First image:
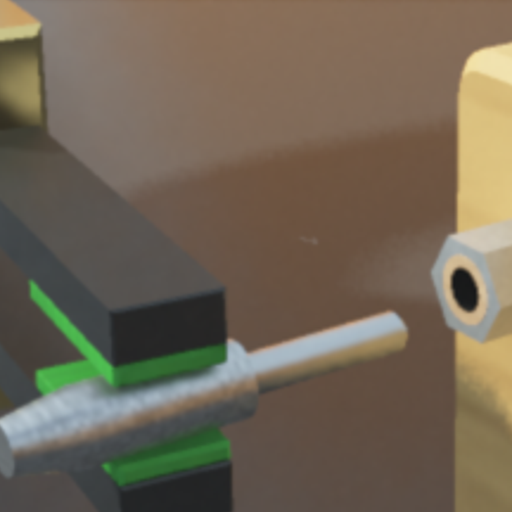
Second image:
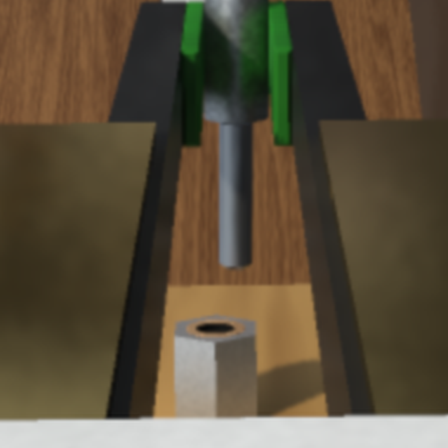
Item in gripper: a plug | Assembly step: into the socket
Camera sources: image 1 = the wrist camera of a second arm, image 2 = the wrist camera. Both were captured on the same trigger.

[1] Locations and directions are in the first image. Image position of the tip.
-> (399, 330)
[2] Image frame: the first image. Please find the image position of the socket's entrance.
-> (465, 289)
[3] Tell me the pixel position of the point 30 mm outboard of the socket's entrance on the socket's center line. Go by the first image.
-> (201, 368)
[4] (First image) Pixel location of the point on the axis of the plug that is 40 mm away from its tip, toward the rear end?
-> (13, 446)
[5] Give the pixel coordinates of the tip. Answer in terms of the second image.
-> (235, 267)
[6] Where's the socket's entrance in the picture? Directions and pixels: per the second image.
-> (215, 328)
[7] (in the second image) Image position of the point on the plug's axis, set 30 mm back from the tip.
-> (236, 15)
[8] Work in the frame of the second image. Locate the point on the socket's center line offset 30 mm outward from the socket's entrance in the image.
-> (212, 78)
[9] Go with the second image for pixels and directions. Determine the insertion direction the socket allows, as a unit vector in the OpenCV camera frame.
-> [0.01, 1.00, 0.06]
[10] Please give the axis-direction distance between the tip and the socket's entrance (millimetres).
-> 7.6 mm
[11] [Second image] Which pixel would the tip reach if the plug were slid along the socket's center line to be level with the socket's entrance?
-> (236, 329)
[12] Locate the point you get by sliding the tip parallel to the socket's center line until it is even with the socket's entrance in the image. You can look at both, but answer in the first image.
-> (460, 311)
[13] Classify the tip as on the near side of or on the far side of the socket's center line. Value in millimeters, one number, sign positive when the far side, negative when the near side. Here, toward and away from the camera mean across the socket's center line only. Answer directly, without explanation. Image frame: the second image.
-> -0.7
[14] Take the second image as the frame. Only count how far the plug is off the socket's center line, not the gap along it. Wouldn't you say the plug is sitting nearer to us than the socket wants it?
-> Yes
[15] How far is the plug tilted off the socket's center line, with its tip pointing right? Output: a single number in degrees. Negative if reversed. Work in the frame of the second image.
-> -1
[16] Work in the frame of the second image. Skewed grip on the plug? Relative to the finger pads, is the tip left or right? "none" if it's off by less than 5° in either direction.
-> none
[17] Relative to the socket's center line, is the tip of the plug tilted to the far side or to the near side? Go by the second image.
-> Far side
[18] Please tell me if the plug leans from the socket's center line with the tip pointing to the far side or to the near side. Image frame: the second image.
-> Far side
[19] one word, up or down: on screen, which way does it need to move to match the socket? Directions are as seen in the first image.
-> up
